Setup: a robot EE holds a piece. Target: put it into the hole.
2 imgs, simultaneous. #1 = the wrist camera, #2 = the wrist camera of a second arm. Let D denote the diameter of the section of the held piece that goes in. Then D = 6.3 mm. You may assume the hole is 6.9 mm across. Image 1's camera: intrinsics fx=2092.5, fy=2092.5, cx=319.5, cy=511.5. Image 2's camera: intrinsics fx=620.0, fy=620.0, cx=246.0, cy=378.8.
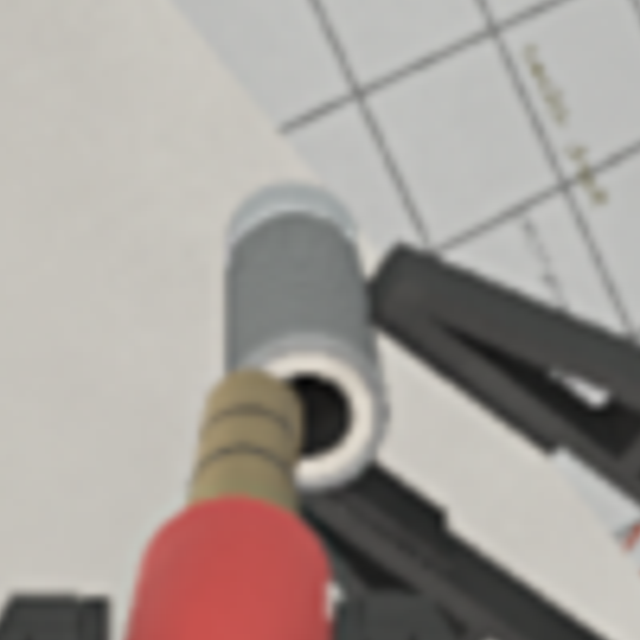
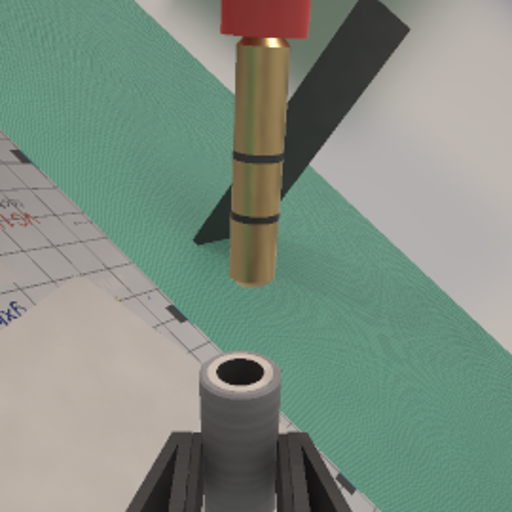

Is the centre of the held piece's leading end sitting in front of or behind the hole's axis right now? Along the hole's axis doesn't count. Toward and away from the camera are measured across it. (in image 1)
In front

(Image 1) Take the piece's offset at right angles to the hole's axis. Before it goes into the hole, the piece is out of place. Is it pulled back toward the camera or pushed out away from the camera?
Pulled back

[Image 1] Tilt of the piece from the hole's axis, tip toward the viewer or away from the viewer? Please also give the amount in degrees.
4 degrees away

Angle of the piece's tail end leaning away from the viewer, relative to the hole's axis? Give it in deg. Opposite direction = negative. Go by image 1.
-4

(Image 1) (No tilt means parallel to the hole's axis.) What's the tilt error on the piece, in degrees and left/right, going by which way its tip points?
2° right

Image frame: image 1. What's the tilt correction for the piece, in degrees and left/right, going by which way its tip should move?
2° left
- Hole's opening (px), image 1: (306, 416)
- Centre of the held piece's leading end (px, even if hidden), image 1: (252, 411)
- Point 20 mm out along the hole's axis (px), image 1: (317, 536)
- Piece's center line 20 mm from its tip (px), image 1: (240, 519)
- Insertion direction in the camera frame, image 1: [-0.04, -0.42, 0.91]
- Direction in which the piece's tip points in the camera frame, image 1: [0.00, -0.35, 0.94]
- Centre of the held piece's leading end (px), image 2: (251, 281)
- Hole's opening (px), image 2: (240, 372)
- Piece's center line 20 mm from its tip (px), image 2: (259, 128)
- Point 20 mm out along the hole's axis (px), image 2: (241, 238)
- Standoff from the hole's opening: 11.1 mm
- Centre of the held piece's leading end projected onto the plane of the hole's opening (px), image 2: (250, 348)
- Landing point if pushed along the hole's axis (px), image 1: (250, 351)

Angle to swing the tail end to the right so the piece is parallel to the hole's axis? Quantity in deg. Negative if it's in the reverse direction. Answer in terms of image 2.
-2

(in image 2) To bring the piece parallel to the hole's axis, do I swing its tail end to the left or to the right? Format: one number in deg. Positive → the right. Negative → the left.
-2
